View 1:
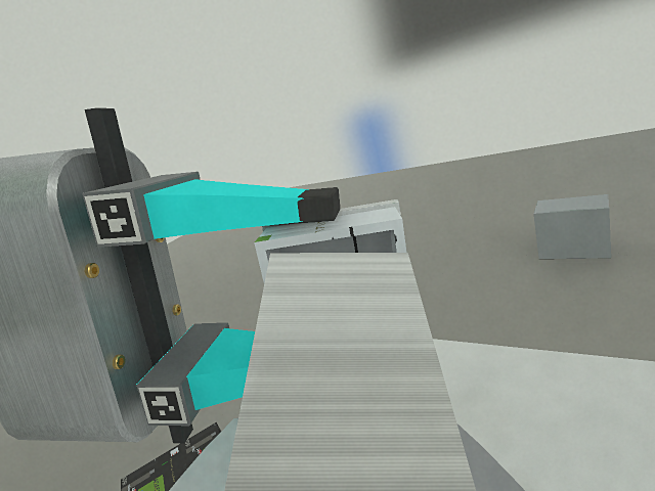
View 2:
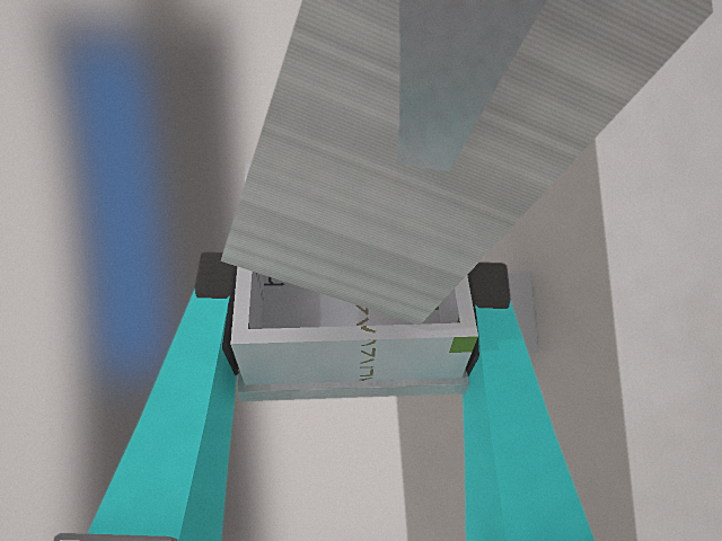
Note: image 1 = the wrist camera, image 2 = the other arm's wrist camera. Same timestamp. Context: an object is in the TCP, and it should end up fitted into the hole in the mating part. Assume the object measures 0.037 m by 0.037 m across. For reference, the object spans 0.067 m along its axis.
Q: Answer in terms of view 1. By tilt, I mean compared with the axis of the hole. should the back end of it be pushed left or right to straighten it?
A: left
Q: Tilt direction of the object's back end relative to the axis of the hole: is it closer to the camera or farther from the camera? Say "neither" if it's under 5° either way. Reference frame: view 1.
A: Farther
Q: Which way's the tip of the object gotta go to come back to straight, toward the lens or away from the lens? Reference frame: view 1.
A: Away
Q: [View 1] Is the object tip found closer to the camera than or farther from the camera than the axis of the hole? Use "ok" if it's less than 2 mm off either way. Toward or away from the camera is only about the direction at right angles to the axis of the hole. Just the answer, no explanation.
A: Closer
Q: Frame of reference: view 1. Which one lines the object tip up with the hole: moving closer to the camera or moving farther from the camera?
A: Farther
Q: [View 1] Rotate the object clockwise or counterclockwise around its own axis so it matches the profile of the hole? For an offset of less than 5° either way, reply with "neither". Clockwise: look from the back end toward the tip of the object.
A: Counterclockwise
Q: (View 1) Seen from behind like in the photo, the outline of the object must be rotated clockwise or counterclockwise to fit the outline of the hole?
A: counterclockwise
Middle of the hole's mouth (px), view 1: [339, 299]
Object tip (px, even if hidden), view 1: [338, 301]
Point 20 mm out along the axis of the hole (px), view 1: [337, 330]
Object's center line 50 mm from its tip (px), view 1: [344, 479]
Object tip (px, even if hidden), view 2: [338, 219]
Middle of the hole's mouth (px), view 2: [351, 241]
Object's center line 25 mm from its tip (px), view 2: [388, 127]
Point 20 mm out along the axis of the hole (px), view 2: [352, 173]
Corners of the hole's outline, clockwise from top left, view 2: [258, 172], [435, 169], [460, 322], [248, 329]
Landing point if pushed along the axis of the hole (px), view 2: [338, 241]
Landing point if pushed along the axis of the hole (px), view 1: [338, 291]
